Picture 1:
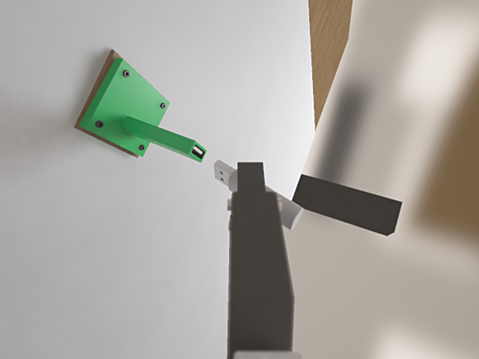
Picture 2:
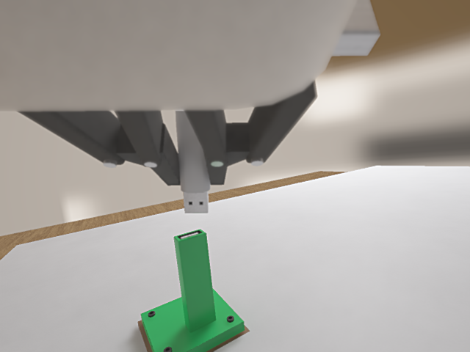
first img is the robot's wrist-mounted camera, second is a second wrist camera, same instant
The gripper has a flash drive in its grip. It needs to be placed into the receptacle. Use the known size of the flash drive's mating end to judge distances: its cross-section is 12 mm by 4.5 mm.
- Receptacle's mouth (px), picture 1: (198, 152)
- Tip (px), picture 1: (216, 168)
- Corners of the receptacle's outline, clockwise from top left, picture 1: (195, 143), (205, 151), (201, 160), (190, 152)
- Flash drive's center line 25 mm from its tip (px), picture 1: (253, 191)
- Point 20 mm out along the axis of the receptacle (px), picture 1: (228, 163)
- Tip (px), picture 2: (196, 211)
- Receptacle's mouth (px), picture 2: (190, 234)
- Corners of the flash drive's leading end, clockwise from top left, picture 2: (185, 209), (208, 209), (208, 213), (184, 213)
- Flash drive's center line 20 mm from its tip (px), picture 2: (194, 174)
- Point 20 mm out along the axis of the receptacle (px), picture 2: (185, 198)
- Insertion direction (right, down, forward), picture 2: [0.09, 0.98, 0.17]
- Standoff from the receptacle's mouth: 13 mm
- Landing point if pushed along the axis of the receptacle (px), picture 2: (199, 235)
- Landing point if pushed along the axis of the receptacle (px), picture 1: (198, 161)
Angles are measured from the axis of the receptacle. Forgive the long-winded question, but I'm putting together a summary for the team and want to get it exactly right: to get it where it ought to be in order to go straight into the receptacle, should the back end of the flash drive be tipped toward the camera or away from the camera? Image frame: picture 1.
Away
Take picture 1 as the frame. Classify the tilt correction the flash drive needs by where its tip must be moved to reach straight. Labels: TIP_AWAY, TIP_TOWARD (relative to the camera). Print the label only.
TIP_TOWARD
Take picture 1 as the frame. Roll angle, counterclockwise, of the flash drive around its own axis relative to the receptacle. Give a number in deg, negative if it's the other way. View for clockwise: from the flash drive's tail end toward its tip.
-30
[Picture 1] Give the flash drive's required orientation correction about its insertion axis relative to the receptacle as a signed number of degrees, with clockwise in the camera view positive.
-30°
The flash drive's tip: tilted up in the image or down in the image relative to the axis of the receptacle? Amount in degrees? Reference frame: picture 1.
9 degrees up
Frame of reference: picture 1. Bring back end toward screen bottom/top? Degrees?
Toward screen top, 9°
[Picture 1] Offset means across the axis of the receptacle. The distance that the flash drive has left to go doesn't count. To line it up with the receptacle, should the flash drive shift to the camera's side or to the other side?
the camera's side
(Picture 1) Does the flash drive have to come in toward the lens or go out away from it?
in
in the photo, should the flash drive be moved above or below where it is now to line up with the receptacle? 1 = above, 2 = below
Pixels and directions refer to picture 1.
1
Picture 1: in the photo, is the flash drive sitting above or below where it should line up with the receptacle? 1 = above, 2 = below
2
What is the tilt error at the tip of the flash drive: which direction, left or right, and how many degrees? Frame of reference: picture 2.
Left, 3°
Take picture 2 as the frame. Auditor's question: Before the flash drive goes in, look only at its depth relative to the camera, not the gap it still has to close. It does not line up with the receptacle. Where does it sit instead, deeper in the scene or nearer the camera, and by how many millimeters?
Nearer the camera, 3 mm
